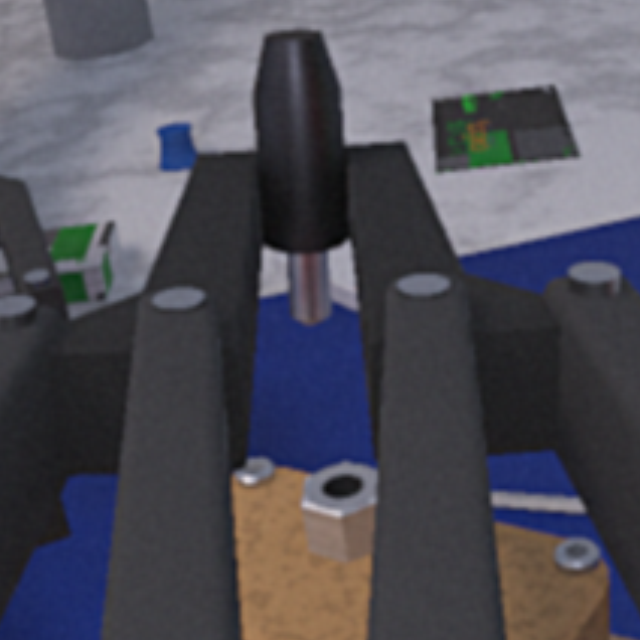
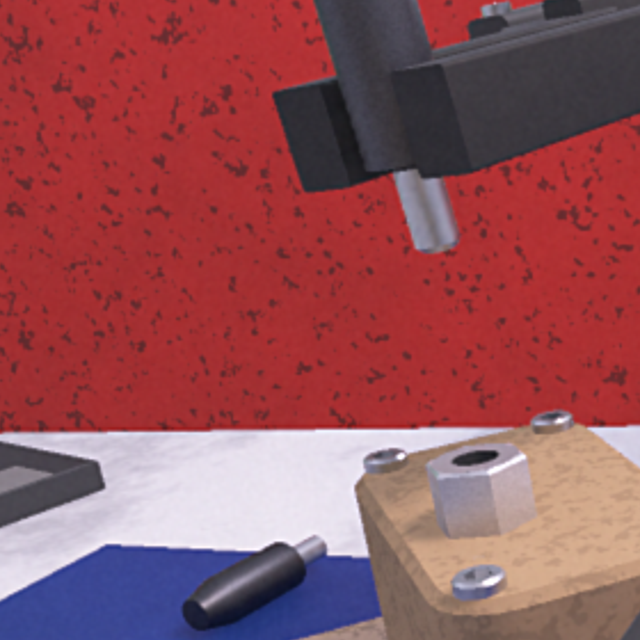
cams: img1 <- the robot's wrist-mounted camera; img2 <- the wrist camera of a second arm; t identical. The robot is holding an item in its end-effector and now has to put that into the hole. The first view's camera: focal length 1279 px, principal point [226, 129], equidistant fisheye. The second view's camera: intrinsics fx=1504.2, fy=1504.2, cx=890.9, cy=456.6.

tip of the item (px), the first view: [311, 318]
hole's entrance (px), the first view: [342, 486]
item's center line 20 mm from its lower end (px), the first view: [302, 171]
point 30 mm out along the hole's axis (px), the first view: [314, 297]
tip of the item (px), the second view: [440, 249]
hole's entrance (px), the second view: [475, 458]
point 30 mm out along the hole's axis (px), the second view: [430, 225]
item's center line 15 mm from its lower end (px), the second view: [403, 126]
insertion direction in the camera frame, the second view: [0.09, 0.94, 0.34]
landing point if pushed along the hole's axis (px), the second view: [480, 458]
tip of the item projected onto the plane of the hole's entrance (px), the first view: [337, 487]
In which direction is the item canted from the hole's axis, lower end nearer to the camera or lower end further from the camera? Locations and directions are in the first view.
nearer
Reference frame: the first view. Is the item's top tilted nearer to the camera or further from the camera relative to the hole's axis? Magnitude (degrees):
3.2° further
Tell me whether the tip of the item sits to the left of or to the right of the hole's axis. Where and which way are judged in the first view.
left
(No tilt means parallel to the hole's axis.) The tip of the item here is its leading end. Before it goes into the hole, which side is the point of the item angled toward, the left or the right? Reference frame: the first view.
It's angled toward the left.
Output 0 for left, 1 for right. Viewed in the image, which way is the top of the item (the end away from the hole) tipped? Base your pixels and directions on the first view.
1
